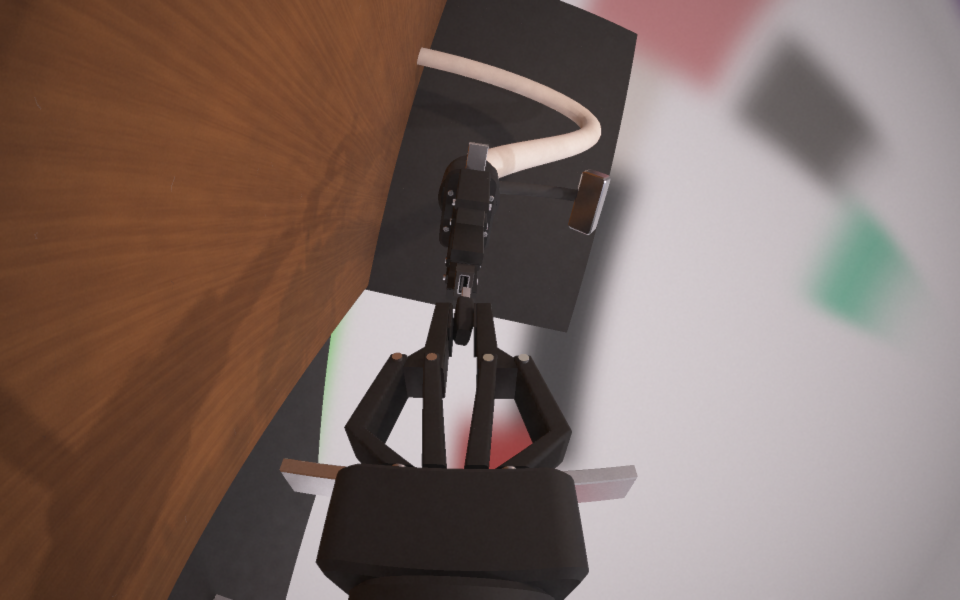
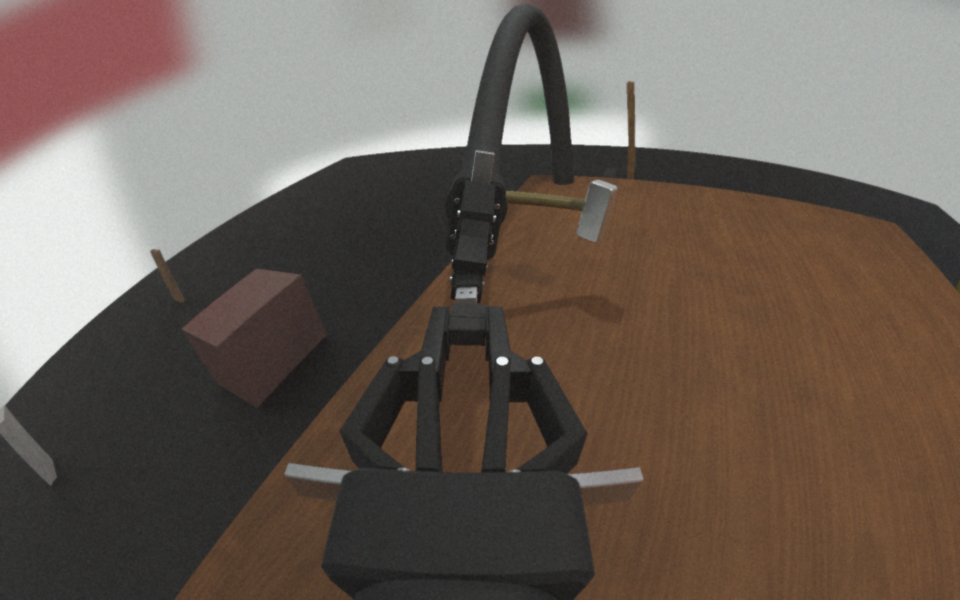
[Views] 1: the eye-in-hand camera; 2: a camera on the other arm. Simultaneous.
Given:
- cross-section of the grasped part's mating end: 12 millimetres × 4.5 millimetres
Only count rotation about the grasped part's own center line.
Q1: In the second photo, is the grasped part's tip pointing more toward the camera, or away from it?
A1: toward
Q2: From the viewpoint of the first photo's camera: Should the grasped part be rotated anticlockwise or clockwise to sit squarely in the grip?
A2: anticlockwise
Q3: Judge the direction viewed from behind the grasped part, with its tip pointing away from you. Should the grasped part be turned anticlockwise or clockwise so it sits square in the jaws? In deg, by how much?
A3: 12 degrees anticlockwise
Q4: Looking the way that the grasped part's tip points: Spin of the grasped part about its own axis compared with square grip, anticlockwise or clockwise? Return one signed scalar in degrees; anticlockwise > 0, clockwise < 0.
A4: -12
